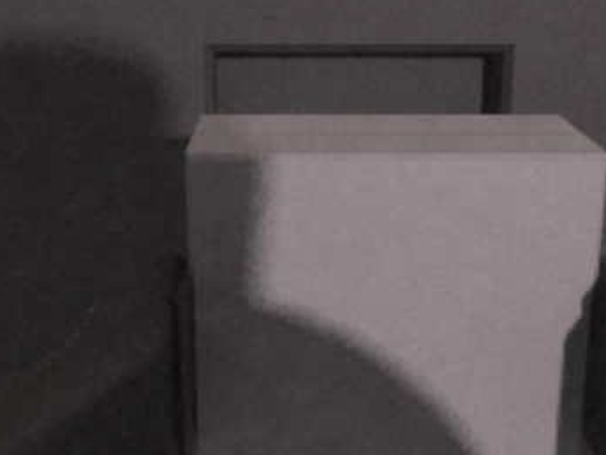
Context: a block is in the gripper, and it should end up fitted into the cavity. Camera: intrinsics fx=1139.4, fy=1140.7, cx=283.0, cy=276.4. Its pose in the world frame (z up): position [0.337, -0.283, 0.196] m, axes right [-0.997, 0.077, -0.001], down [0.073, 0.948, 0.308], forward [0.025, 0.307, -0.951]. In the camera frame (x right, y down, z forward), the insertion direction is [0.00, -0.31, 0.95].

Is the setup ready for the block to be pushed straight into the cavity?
Yes. It's lined up and straight, so guide it straight in.
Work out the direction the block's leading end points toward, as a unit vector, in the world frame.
[0.00, 0.00, -1.00]
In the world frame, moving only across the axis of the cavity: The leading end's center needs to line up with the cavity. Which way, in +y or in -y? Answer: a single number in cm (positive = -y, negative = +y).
0.04
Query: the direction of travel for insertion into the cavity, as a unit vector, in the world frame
[0.00, 0.00, -1.00]
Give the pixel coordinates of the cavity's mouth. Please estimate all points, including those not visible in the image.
(356,195)
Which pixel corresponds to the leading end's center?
(374,283)
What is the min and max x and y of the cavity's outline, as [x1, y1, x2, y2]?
[212, 52, 505, 328]
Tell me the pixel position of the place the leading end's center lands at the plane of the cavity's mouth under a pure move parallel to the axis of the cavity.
(354,198)
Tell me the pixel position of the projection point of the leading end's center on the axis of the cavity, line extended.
(377,280)
